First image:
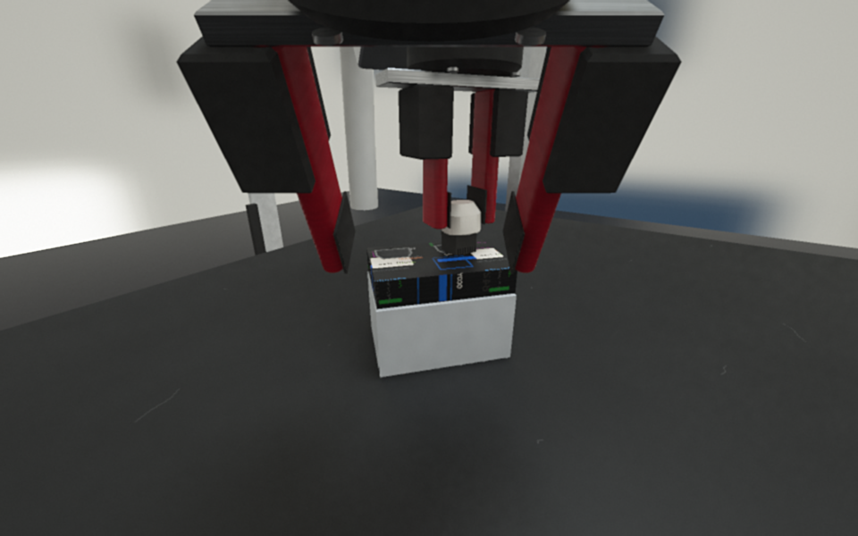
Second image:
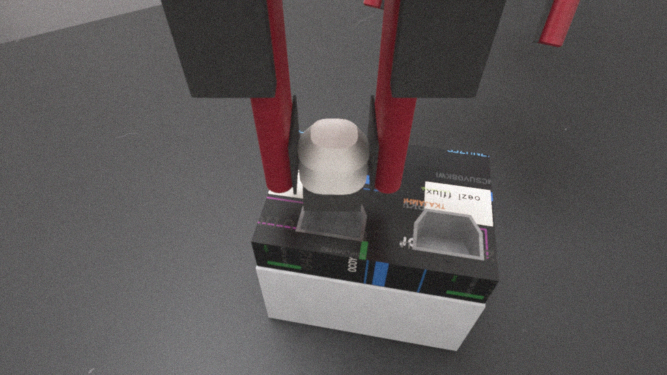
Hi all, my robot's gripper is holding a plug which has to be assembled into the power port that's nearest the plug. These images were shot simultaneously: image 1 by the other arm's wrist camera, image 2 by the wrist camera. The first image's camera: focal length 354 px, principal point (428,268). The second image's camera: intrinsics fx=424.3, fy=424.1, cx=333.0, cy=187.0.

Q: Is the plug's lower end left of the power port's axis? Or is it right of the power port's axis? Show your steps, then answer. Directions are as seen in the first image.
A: Tip at (460,250), power port at (453,248)
Gap along the axis ≈ 1.2 mm
Pushed straight in, it lands at (460,252)
Its miss has a component of 6.8 px right
Scale that way ≈ 1.62 px/mm
Offset = 6.8 / 1.62 = 4.2 mm
=> Right
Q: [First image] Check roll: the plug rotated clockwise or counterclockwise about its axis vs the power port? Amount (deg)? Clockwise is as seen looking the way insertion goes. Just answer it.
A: Counterclockwise, 10°
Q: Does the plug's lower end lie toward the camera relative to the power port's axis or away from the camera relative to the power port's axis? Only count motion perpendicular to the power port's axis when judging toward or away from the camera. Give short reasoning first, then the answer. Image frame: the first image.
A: The first image: tip at (460,250), power port at (453,248)
The second image: tip at (332,195), power port at (333,215)
Let g be the gap along the axis, d the offset away from the first image's camera, and s the offset to the right in the first image
s ≈ 4.2 mm
In the first image it looks -1.1 mm out along the axis: 0.95 g + 0.32 d = -1.1
In the second image it looks 7.0 mm out along the axis: 0.59 g - 0.71 d + 0.38 s = 7.0
Solving: g = 1.1 mm, d = -6.7 mm
=> Toward
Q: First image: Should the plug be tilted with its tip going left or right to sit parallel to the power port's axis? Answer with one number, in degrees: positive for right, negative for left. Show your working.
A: Tip at (460,250)
20 mm back along its center line: (460,218)
If it were straight, that would be at (461,218)
The difference has a component of 0.9 px left
At about 1.71 px/mm, that's 0.9 / 1.71 = 0.5 mm
Its top leans asin(0.5 / 20) = 1° that way, so its tip points right
=> -1
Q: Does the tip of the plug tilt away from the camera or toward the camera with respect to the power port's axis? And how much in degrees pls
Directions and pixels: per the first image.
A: Toward, 1°
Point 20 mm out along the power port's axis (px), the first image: (454,217)
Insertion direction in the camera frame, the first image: [0.00, 0.93, 0.37]
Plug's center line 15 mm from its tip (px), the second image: (333,166)
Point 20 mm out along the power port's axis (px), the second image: (334,175)
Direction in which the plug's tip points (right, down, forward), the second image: [-0.02, 0.62, 0.78]
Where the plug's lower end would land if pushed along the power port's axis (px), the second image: (332,197)
